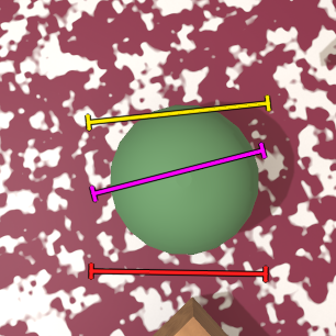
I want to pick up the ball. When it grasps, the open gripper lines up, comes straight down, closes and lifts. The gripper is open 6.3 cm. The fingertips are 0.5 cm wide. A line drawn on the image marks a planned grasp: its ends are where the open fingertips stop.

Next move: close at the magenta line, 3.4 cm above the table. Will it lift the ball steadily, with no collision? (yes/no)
yes
